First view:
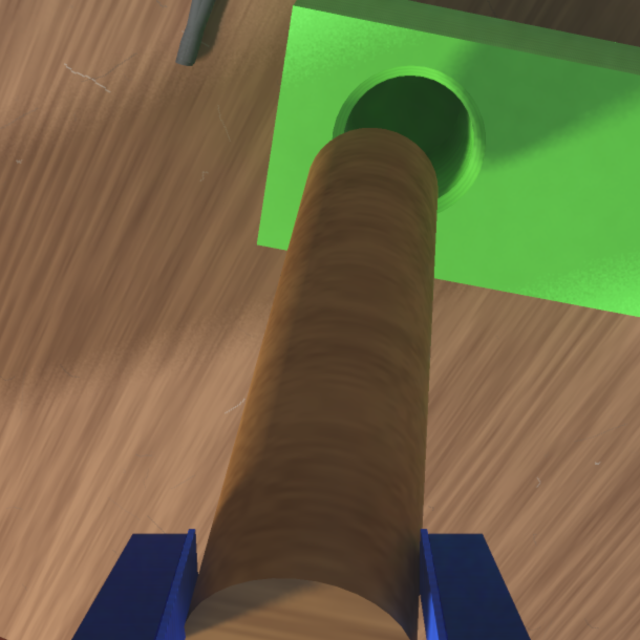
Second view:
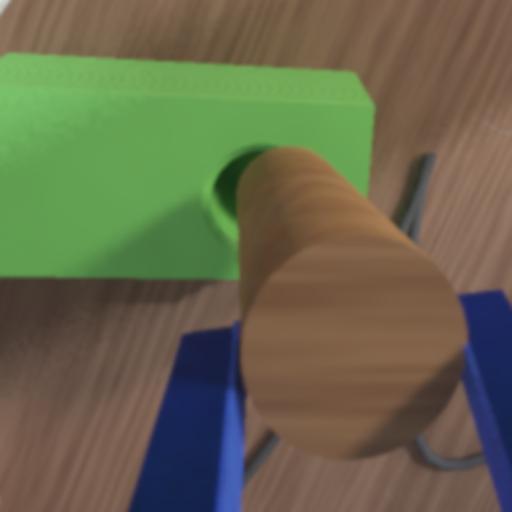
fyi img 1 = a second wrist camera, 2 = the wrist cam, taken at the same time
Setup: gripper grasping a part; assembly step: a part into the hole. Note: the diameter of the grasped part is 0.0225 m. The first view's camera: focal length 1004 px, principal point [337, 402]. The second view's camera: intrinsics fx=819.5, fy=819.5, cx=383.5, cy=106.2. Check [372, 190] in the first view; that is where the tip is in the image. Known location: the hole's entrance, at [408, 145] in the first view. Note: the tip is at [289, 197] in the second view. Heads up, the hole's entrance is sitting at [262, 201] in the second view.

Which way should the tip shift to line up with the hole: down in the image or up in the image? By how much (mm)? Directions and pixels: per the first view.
5 mm up
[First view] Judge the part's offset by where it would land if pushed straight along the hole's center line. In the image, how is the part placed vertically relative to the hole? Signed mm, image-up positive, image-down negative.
-5 mm
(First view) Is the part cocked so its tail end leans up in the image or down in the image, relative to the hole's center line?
down
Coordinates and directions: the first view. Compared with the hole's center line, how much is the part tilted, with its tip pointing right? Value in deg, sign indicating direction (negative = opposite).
3
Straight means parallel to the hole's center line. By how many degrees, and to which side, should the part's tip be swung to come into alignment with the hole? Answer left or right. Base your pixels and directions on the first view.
3 degrees, left
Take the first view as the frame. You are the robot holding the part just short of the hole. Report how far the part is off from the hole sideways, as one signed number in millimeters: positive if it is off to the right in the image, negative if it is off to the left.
-6 mm
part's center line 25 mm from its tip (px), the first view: [360, 265]
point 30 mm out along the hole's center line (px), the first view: [412, 193]
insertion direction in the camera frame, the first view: [0.04, -0.47, 0.88]
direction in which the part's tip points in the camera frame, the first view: [0.10, -0.62, 0.78]
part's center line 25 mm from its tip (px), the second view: [298, 218]
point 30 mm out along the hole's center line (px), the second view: [262, 253]
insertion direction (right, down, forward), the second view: [-0.15, -0.23, 0.96]
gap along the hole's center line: 13 mm
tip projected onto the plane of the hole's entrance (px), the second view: [287, 179]
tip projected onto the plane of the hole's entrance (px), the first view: [372, 170]
